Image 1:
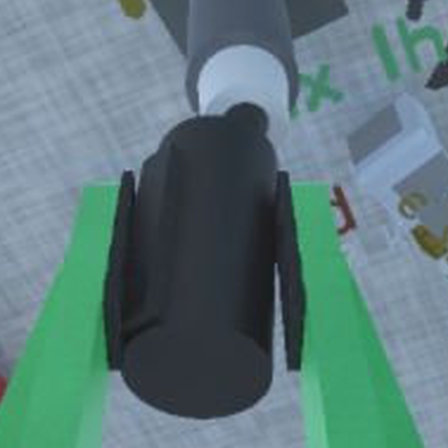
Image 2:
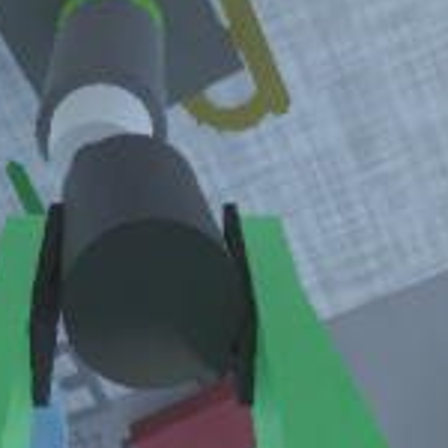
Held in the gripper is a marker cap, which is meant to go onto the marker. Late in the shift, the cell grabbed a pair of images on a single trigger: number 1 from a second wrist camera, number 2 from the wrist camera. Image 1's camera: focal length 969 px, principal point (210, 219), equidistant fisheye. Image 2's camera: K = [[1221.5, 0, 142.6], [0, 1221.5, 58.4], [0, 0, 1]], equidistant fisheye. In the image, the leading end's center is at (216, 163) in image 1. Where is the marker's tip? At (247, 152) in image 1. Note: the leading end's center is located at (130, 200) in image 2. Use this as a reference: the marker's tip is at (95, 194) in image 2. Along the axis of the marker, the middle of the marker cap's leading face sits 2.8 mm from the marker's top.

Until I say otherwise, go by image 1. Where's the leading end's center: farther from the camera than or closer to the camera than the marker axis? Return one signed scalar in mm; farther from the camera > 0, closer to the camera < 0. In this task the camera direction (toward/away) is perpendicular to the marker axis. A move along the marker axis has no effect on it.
+0.1
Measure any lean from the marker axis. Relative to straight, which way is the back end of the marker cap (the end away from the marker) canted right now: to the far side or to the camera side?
Far side
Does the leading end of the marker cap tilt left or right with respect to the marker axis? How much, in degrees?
Right, 4.1 deg
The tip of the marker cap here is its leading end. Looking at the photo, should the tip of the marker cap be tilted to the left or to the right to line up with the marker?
To the left.
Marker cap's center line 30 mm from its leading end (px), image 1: (201, 314)
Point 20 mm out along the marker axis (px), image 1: (252, 226)
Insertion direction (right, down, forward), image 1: [0.00, -0.54, 0.84]
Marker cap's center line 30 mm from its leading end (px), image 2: (146, 275)
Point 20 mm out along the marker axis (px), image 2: (89, 263)
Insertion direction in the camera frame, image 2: [0.00, -0.29, 0.96]
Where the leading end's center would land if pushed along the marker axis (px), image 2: (130, 192)
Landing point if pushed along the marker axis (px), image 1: (216, 154)
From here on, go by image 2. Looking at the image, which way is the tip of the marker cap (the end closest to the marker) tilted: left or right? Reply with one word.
left
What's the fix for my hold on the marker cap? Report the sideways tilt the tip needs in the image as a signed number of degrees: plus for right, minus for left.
3.2°
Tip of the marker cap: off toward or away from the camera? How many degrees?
Away, 8.8°
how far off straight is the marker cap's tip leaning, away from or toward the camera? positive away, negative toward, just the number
+8.8°
